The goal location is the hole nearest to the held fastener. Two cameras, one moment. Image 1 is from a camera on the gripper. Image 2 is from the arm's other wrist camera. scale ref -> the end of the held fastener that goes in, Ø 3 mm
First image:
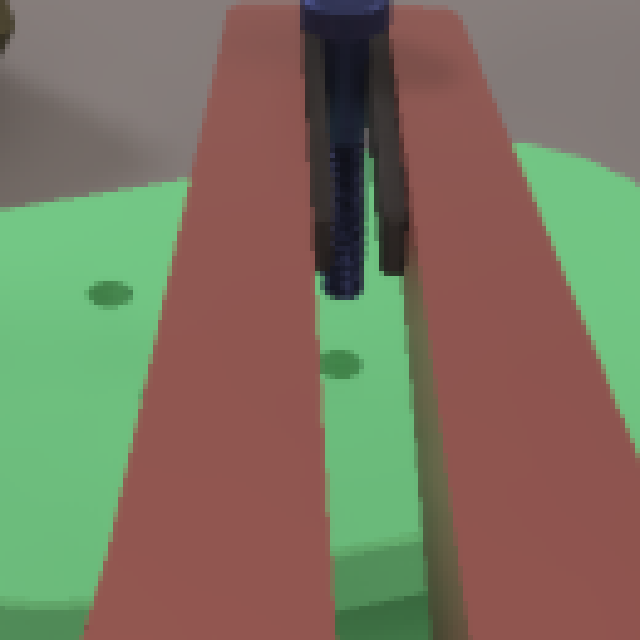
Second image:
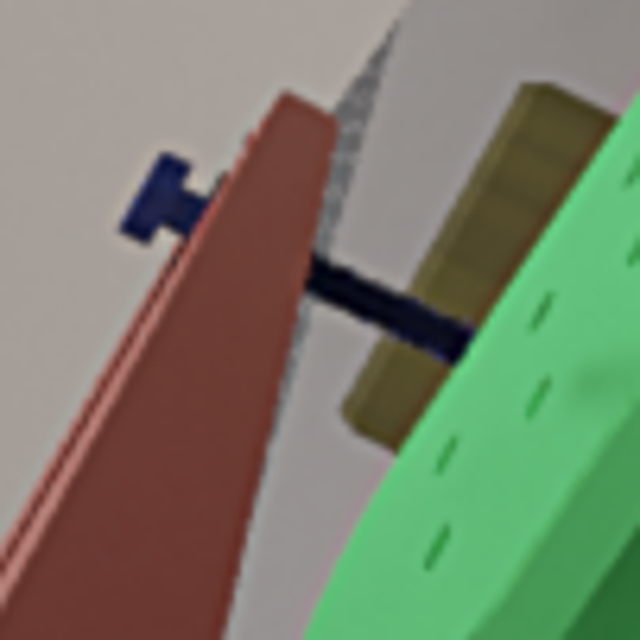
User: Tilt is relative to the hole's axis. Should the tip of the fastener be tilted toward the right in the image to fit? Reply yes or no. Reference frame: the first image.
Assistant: no
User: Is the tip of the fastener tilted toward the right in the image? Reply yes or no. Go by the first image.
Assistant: yes
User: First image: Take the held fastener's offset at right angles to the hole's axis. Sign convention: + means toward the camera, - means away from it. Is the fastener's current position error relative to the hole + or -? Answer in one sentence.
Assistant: The error is -.
